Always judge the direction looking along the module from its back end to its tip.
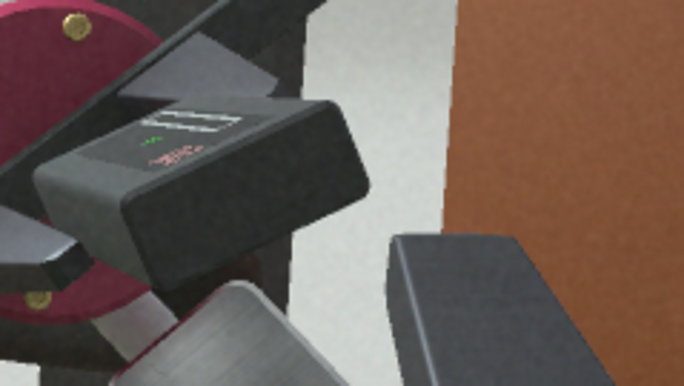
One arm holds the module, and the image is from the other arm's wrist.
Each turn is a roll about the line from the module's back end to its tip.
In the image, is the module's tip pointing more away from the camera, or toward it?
toward
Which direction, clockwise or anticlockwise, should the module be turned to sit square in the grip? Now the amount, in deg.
clockwise, 12°
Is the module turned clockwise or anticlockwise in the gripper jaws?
anticlockwise
